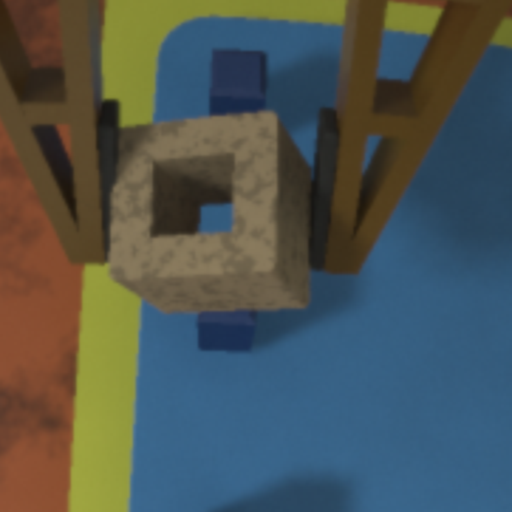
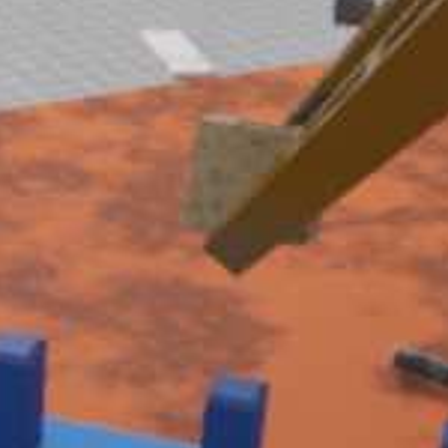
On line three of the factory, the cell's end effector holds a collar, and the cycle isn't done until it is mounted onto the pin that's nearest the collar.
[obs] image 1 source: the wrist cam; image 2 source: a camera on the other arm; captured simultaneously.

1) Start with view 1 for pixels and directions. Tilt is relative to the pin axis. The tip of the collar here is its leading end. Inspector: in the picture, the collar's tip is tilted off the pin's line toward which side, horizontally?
Right

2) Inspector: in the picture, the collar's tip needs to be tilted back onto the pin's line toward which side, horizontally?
Left
